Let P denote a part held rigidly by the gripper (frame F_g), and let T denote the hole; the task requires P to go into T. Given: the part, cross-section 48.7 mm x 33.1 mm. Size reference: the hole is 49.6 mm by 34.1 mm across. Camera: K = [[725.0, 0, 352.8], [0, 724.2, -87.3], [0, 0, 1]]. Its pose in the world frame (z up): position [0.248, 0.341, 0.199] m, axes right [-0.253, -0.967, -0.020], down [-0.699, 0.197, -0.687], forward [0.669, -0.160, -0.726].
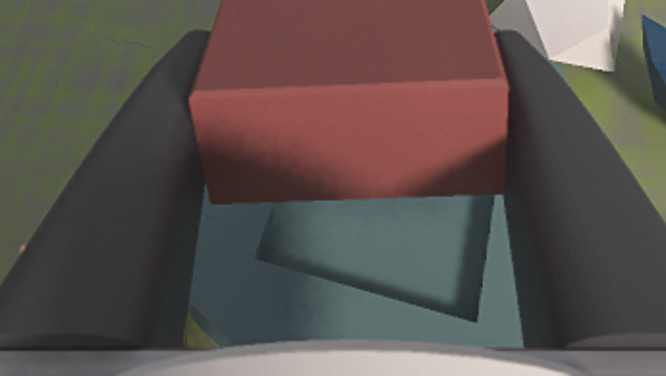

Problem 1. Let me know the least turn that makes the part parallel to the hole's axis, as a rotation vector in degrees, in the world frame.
[-3, -21, 0]

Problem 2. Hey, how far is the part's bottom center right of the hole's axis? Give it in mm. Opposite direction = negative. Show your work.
Bottom at [357, 132], hole at [381, 212]
Gap along the axis ≈ 43.2 mm
Pushed straight in, it lands at [360, 220]
Its miss has a component of 20.8 px left
Scale that way ≈ 4.35 px/mm
Offset = 20.8 / 4.35 = 4.8 mm
Final answer: -4.8

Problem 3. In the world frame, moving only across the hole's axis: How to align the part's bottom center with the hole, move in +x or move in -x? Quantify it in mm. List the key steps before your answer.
Move right ≈ 4.8 mm, along [-0.26, -0.96, 0.00]
Move away from the camera ≈ 1.7 mm, along [0.96, -0.26, 0.00]
x: 4.8 × -0.26 + 1.7 × 0.96 = 0.4 mm
Final answer: +x, 0.4 mm

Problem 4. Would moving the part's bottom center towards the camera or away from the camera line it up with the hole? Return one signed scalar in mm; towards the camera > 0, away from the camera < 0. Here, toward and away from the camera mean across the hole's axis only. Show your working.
Bottom at [357, 132], hole at [381, 212]
Gap along the axis ≈ 43.2 mm
Pushed straight in, it lands at [360, 220]
Its miss has a component of 7.7 px towards the camera
Scale that way ≈ 4.4 px/mm
Offset = 7.7 / 4.4 = 1.8 mm
Final answer: -1.8

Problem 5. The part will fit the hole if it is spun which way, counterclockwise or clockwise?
clockwise

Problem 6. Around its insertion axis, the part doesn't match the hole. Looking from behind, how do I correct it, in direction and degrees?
Clockwise by 15°

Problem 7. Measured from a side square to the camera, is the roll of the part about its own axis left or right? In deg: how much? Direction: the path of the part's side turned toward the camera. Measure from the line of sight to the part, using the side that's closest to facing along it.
Left, 4 degrees

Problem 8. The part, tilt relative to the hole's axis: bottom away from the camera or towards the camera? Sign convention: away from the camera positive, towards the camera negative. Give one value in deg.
-21

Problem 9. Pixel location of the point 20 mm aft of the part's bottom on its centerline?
[350, 44]

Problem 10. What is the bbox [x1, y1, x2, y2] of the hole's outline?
[254, 121, 498, 323]

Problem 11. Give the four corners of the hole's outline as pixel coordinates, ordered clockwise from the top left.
[301, 121], [498, 170], [477, 323], [254, 258]

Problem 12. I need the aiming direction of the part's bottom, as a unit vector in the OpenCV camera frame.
[0.06, 0.90, 0.43]

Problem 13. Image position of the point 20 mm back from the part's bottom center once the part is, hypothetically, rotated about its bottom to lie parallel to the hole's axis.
[355, 76]
